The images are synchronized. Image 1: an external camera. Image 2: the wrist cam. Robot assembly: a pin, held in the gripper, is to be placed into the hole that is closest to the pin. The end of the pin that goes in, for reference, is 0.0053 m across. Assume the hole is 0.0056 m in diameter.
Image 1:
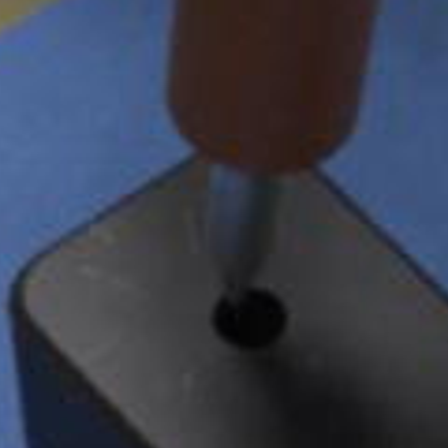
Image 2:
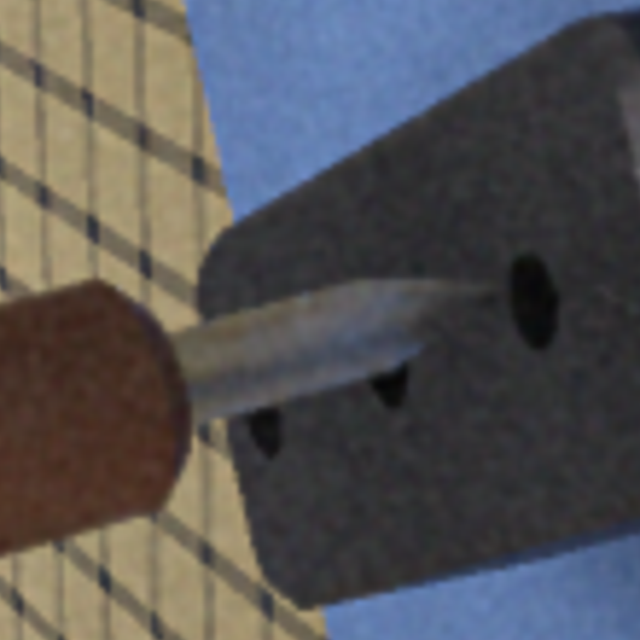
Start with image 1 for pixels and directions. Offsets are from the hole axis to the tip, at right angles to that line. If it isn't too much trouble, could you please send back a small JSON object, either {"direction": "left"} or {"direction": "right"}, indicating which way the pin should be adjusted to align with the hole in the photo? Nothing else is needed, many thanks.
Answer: {"direction": "right"}

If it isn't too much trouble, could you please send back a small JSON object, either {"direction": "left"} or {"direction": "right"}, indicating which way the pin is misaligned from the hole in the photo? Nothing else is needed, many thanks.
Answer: {"direction": "left"}

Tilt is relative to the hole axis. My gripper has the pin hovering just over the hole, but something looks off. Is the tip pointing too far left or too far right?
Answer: Too far left.
